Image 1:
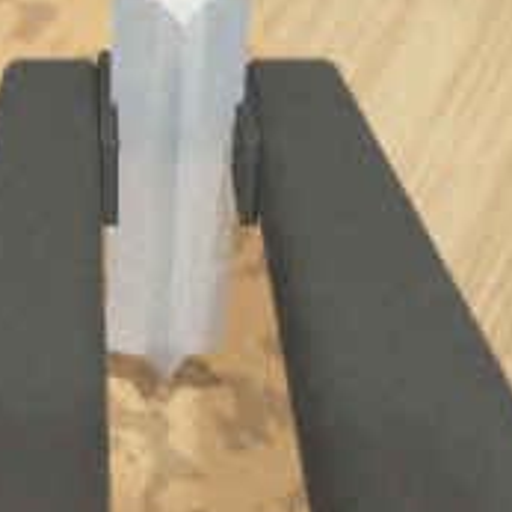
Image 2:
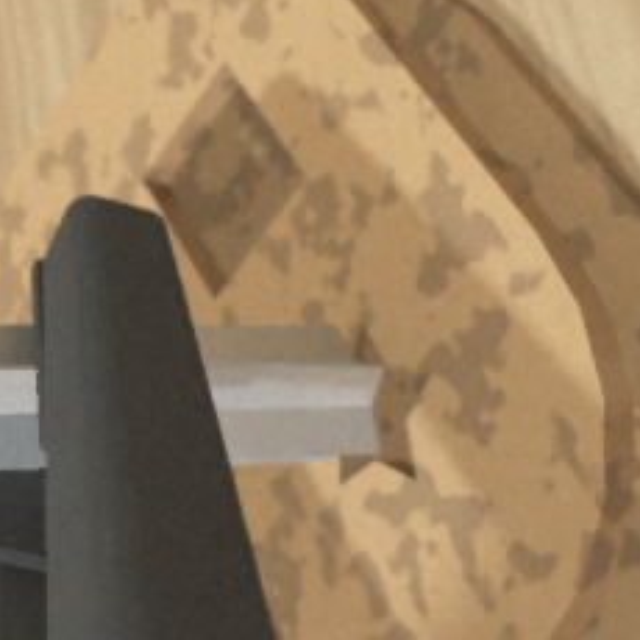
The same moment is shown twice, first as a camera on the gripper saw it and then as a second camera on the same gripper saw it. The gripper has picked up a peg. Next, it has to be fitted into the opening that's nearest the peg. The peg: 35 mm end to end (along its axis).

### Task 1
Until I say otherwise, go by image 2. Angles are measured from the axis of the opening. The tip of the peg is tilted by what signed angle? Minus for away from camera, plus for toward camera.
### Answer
+9°
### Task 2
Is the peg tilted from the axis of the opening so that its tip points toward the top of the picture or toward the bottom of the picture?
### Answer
Up
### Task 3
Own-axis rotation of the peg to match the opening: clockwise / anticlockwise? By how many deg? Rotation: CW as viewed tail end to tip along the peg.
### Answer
1° clockwise
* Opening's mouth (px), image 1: (155, 357)
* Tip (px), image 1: (164, 335)
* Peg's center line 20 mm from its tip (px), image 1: (173, 145)
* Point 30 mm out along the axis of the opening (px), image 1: (241, 90)
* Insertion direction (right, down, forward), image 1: [-0.16, 0.67, 0.72]
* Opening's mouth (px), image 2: (370, 410)
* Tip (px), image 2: (346, 397)
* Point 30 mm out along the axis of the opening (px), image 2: (10, 388)
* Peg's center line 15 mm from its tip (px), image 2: (151, 401)
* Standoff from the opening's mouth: 2 mm
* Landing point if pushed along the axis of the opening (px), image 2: (368, 398)
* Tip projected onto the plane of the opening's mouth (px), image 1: (159, 351)
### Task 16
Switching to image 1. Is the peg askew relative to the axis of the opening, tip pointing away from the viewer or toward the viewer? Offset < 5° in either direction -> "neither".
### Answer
neither
